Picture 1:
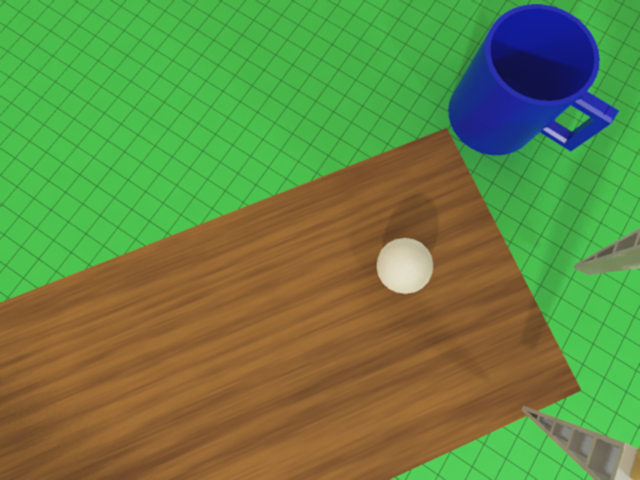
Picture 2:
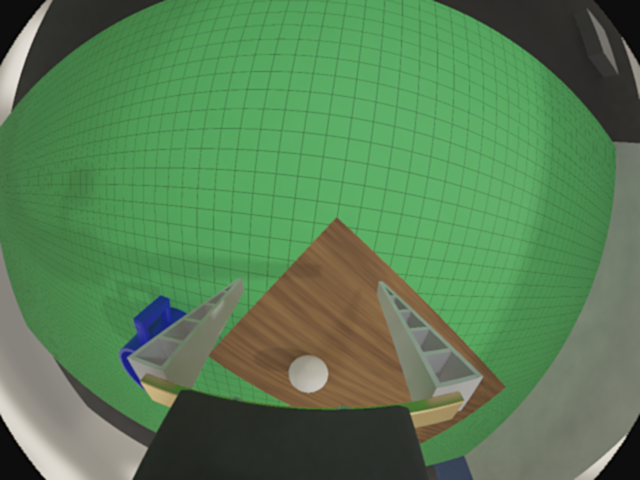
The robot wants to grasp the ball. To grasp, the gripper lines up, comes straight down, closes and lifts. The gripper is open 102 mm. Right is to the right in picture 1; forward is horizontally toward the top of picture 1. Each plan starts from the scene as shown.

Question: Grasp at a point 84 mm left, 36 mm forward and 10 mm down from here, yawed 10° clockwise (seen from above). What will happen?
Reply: A finger catches its edge, and pushes it aside.

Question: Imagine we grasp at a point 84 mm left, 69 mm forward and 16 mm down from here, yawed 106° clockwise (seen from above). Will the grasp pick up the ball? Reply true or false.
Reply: false

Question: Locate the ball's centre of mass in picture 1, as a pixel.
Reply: (404, 265)

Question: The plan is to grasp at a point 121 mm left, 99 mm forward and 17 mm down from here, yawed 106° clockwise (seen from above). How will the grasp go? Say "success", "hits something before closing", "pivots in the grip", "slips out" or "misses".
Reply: hits something before closing

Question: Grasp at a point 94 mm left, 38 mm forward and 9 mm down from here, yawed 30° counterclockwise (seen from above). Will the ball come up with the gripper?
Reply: Yes

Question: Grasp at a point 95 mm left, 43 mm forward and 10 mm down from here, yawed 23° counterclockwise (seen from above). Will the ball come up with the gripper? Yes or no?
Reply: Yes

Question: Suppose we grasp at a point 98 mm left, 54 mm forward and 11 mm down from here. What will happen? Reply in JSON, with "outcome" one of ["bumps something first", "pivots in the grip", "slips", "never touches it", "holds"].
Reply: {"outcome": "holds"}

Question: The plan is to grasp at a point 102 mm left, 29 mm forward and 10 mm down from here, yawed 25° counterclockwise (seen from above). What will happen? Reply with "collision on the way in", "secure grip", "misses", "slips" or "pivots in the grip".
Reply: secure grip

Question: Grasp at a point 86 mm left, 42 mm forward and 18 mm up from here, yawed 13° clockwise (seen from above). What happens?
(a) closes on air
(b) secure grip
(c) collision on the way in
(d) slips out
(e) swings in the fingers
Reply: a

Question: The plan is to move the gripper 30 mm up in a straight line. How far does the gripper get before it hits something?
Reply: All the way
